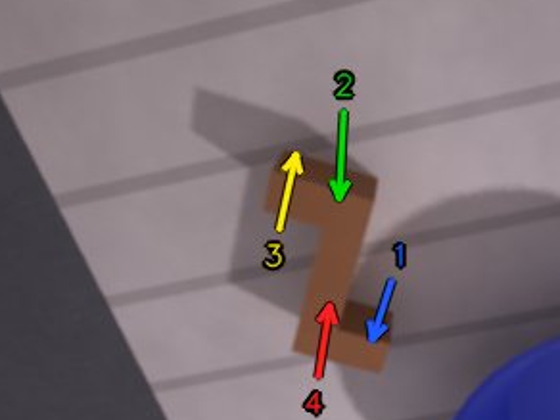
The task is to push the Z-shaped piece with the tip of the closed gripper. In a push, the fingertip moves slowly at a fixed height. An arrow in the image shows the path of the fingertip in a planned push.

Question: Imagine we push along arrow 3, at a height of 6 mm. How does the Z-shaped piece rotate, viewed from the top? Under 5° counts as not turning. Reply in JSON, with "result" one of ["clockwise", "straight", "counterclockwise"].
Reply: {"result": "clockwise"}
